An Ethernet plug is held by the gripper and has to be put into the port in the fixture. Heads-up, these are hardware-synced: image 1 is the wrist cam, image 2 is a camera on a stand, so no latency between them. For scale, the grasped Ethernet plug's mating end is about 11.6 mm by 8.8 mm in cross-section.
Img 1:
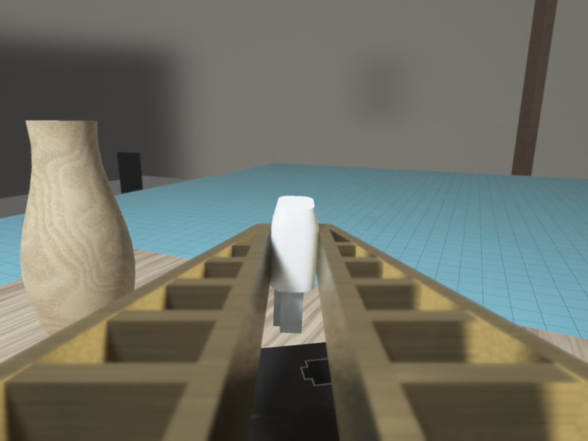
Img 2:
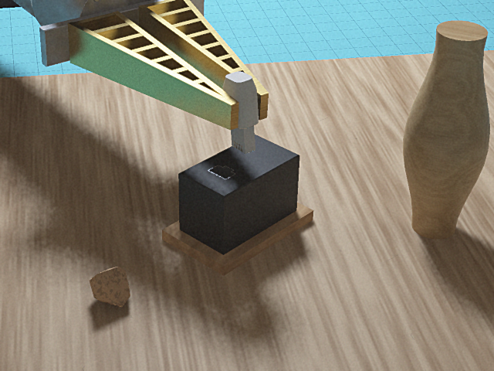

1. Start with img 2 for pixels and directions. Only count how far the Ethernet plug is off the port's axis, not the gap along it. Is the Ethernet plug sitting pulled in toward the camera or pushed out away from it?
Pushed out away from the camera, 1.4 mm.
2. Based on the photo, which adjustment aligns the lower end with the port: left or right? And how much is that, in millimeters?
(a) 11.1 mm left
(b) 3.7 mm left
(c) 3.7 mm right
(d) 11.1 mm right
a
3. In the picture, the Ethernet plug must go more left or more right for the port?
More left
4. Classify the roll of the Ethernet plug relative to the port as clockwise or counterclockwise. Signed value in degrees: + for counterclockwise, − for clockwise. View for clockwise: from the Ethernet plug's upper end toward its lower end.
-10.4
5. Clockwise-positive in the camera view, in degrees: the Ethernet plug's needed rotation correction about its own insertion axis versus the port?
-10.4°
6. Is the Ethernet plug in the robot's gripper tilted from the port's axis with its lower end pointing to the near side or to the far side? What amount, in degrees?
near side, 2.8°
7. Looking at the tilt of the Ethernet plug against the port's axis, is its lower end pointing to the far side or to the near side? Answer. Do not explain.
near side
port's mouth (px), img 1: (321, 371)
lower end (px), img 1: (290, 322)
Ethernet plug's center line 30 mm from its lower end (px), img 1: (294, 234)
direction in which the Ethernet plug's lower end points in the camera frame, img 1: [-0.04, 0.94, 0.33]
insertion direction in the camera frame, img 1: [-0.01, 0.97, 0.24]
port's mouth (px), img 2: (221, 172)
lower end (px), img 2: (243, 148)
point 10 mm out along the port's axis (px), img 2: (222, 155)
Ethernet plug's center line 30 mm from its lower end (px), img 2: (240, 94)
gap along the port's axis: 13.7 mm
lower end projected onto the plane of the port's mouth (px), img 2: (243, 171)
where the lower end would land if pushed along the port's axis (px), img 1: (290, 361)
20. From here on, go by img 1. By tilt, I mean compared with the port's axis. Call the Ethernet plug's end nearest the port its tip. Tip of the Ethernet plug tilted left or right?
Left
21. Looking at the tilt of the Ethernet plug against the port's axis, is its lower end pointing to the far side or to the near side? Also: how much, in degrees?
far side, 4.9°
